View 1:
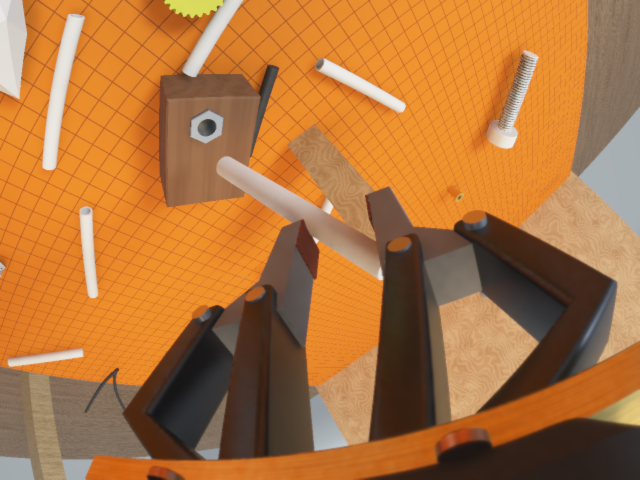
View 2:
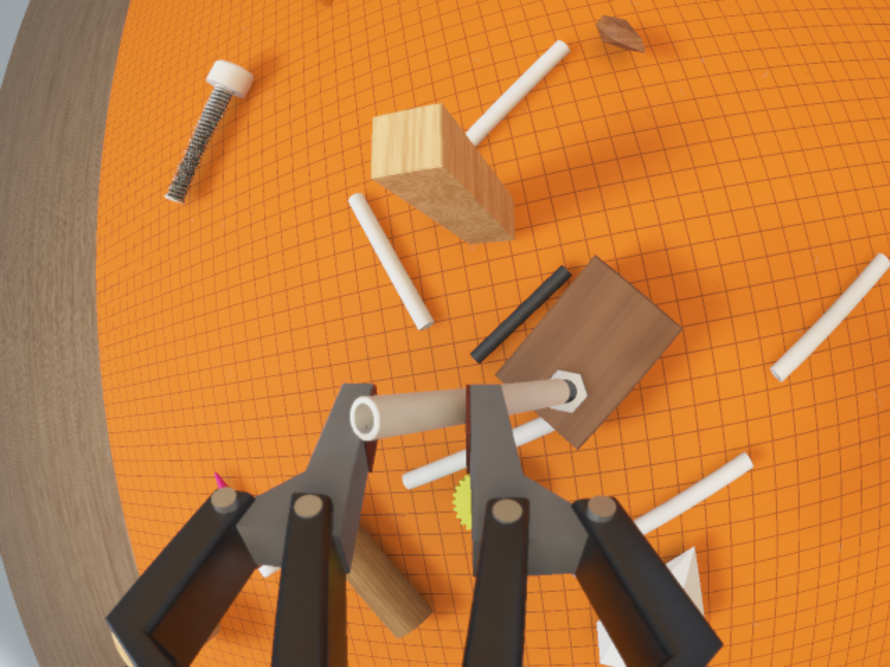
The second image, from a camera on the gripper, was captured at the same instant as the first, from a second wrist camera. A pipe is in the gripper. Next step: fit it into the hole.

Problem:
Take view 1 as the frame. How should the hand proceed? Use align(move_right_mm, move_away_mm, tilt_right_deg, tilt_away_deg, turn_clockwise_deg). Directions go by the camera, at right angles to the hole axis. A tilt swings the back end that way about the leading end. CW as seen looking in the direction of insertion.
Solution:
align(-0.2, -2.6, -19, 5, 0)
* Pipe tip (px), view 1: (225, 166)
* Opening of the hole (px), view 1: (207, 127)
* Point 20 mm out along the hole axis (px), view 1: (217, 149)
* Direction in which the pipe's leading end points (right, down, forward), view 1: [-0.72, -0.45, 0.53]
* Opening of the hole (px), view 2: (565, 391)
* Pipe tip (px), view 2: (557, 391)
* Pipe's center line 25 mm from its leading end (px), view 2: (517, 398)
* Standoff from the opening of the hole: 29.3 mm
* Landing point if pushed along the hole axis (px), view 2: (566, 384)
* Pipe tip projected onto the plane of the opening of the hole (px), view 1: (209, 131)

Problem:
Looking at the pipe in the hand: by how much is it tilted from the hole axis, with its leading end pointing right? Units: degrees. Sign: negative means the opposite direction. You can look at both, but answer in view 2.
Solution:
20

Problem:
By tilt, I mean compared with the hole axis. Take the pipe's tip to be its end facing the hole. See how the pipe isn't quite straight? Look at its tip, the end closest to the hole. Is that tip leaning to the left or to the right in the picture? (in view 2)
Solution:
Right
